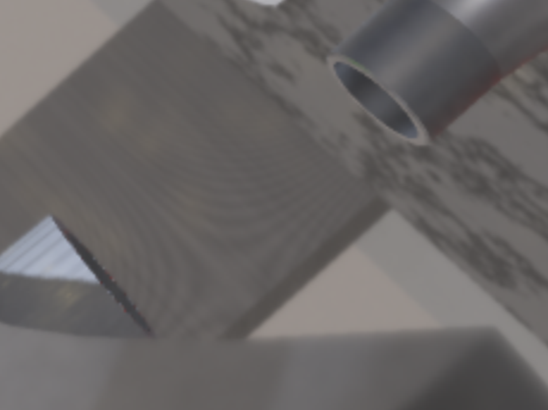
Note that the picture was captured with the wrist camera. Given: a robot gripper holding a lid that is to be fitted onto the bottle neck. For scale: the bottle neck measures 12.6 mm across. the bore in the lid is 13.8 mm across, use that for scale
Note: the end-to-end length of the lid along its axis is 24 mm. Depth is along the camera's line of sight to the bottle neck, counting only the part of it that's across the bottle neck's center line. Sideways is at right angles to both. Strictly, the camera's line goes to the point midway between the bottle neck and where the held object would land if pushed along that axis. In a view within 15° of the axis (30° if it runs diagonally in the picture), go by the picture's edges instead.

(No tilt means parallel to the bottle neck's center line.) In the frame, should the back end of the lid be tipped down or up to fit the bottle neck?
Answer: down
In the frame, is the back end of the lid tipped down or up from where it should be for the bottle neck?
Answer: up
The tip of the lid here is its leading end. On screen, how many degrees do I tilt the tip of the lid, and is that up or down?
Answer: 3°, up
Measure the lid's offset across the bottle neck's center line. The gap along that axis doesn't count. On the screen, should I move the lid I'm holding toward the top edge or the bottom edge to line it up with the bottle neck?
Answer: bottom
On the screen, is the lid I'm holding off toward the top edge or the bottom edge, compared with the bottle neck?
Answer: top
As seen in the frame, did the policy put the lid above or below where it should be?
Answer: Above
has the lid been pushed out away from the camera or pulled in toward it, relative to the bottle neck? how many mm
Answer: pushed out away from the camera, 12.0 mm
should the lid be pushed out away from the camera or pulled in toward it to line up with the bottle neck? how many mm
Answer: pulled in toward the camera, 12.0 mm
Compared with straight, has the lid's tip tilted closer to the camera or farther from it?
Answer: Closer to the camera.
